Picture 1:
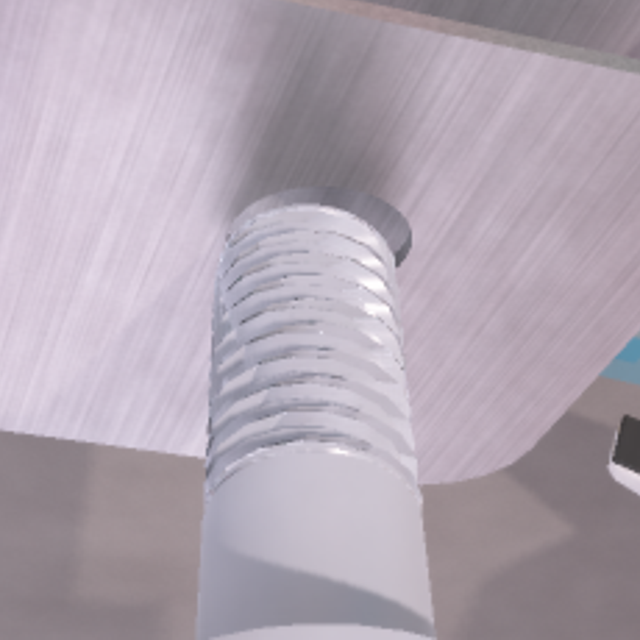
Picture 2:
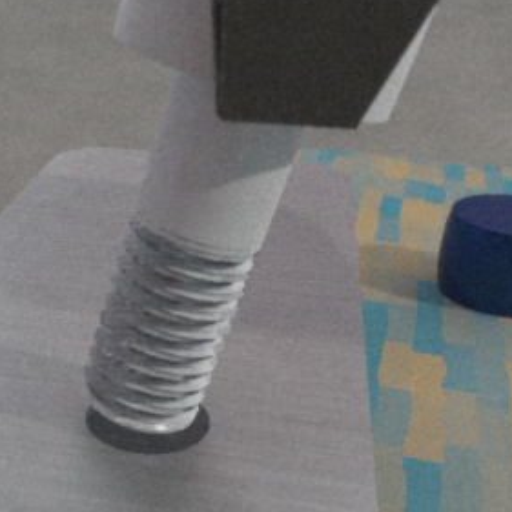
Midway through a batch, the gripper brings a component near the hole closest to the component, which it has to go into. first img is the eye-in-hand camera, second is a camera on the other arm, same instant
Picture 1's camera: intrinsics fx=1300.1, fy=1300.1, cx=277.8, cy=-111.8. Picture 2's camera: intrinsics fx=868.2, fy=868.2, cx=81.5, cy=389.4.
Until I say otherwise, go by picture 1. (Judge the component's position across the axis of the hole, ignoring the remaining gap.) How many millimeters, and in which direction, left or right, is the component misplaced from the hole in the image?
1.6 mm, left
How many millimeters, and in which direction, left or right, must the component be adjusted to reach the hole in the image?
1.6 mm, right
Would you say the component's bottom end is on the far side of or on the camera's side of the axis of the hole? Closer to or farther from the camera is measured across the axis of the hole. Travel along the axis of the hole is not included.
far side
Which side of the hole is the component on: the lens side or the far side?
the far side
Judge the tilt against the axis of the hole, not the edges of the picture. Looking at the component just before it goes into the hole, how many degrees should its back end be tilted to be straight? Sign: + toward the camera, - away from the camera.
-14°
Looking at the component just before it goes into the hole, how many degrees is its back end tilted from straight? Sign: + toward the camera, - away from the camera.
+14°
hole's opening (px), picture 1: [319, 242]
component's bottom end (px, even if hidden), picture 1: [305, 269]
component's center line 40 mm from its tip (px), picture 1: [314, 617]
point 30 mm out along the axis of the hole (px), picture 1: [327, 521]
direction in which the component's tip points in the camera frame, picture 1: [0.00, -0.46, 0.89]
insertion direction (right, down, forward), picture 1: [0.00, -0.66, 0.75]
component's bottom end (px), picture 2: [137, 401]
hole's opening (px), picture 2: [147, 418]
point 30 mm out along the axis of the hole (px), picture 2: [157, 245]
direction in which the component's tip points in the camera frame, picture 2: [-0.25, 0.83, 0.49]
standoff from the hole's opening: 2.4 mm
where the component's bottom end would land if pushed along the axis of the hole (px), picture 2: [136, 413]
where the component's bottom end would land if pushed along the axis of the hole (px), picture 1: [305, 250]
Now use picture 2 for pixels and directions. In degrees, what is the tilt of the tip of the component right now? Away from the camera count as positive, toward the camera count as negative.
-2°
